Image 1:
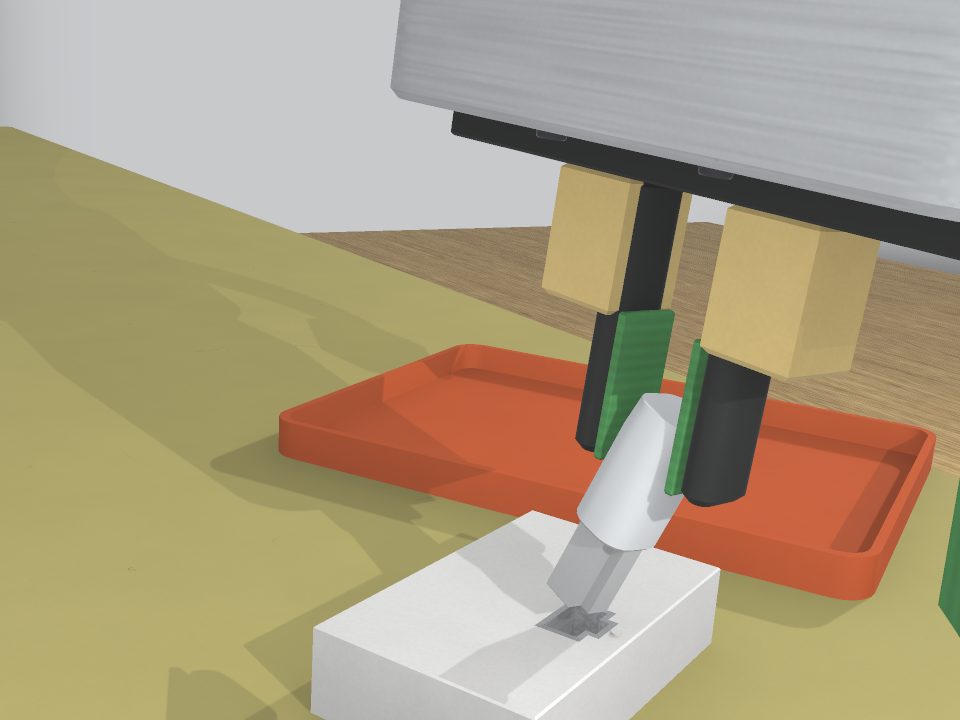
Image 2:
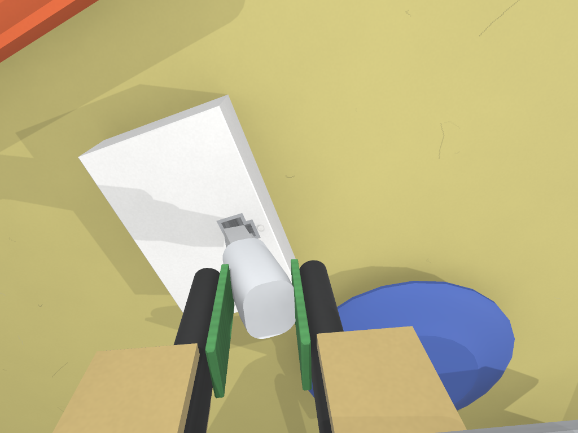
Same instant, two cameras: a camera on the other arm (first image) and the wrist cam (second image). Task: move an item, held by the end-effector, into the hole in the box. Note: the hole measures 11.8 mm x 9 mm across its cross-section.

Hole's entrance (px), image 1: [576, 619]
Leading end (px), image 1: [578, 593]
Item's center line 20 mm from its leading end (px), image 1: [627, 506]
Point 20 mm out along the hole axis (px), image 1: [585, 518]
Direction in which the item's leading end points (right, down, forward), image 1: [-0.40, 0.84, 0.37]
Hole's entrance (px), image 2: [237, 234]
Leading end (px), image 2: [235, 243]
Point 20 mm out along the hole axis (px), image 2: [229, 271]
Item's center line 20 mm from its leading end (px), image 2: [249, 270]
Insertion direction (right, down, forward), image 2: [-0.01, -0.49, 0.87]
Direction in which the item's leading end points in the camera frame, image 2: [-0.33, -0.30, 0.90]
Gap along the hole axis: 5.4 mm
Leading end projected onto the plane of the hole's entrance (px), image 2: [237, 234]
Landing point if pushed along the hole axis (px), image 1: [575, 619]

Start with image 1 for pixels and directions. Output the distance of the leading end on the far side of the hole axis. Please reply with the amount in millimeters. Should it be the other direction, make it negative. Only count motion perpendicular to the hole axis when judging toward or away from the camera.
-0.1

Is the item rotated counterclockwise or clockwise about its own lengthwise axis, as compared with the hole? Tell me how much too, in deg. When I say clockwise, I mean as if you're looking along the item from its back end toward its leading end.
17° clockwise

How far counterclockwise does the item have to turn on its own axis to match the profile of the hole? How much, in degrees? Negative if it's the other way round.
17

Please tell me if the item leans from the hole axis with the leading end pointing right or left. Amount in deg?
21° left

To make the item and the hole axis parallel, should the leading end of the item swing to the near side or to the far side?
Near side

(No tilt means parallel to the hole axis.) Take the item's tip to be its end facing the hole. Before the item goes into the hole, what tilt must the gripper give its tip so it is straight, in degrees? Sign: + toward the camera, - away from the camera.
+7°
